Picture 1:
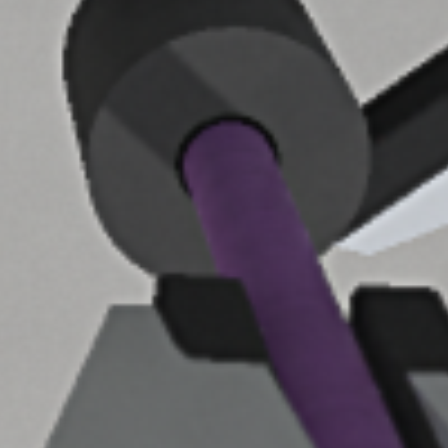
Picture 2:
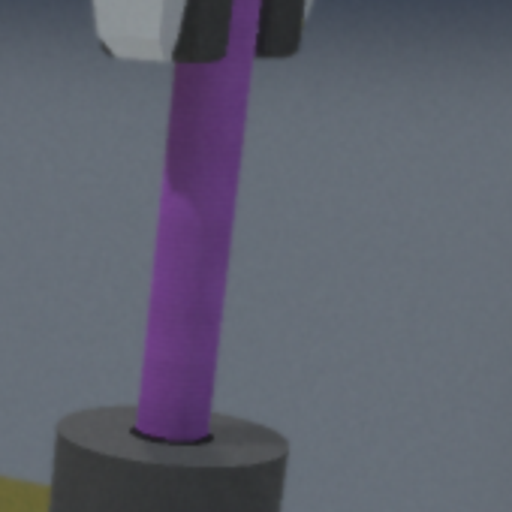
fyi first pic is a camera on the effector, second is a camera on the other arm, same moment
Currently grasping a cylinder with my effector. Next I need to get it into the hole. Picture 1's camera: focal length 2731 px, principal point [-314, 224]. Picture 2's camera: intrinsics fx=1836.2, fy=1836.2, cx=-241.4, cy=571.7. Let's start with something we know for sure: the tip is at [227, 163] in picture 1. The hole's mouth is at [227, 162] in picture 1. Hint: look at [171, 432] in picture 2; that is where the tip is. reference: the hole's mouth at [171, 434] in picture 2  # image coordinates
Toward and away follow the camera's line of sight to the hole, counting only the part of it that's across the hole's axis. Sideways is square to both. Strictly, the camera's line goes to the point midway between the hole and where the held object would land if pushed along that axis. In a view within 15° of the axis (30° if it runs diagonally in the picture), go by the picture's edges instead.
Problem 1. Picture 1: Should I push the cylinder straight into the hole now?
Yes. It's lined up and straight, so guide it straight in.
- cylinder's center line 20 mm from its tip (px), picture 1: [272, 277]
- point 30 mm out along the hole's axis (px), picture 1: [298, 345]
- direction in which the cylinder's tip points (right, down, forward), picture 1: [0.06, -0.33, 0.94]
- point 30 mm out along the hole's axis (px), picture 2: [218, 22]
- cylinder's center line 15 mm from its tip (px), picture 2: [194, 234]
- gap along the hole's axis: 0.2 mm
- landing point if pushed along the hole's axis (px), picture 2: [171, 434]
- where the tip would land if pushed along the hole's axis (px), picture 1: [227, 162]
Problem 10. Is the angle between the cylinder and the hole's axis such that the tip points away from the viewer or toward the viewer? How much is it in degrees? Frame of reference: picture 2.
0 deg
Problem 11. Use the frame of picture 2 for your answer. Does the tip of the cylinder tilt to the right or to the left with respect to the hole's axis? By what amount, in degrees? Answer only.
0 deg
